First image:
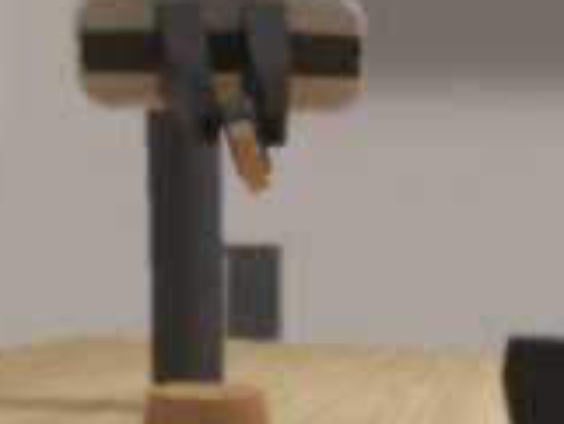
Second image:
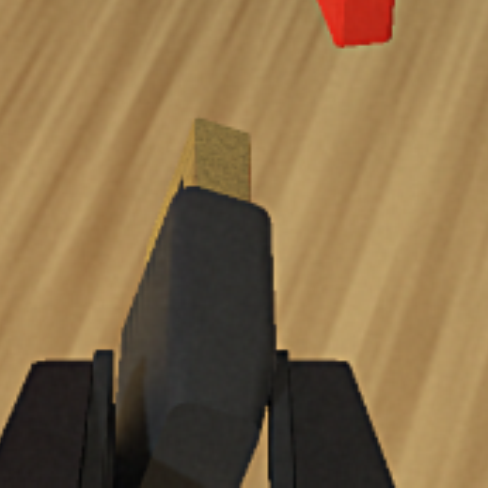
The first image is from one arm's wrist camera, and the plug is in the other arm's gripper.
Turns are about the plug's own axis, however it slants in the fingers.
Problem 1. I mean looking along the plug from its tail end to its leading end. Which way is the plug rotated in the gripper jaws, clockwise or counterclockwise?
clockwise
